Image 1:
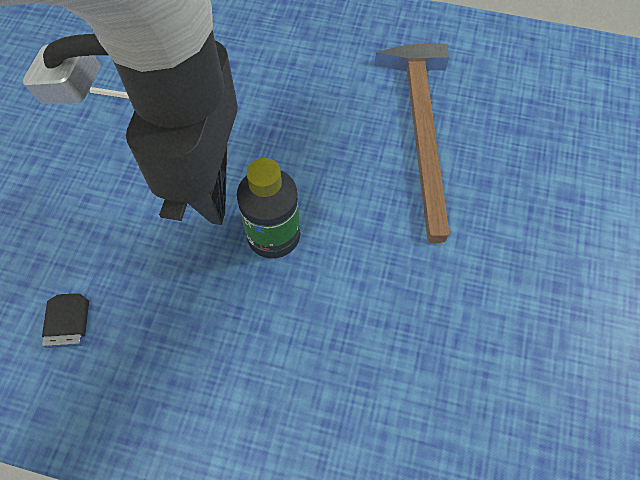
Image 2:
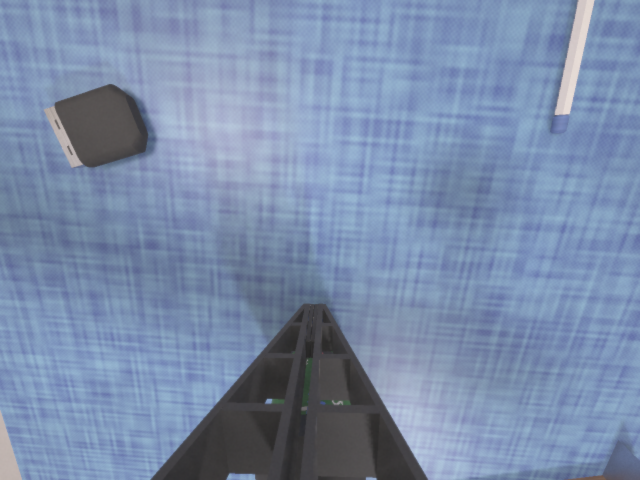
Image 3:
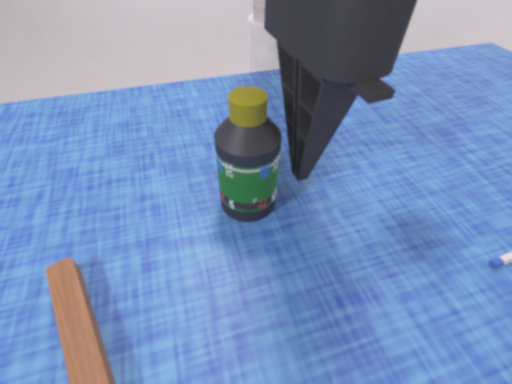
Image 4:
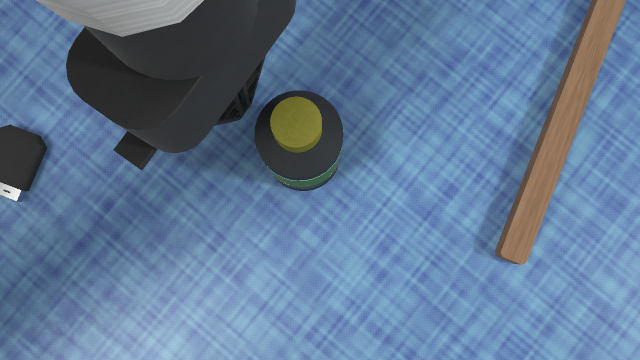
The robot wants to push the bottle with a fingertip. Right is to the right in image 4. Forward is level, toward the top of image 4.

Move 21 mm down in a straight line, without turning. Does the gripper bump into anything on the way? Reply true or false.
true
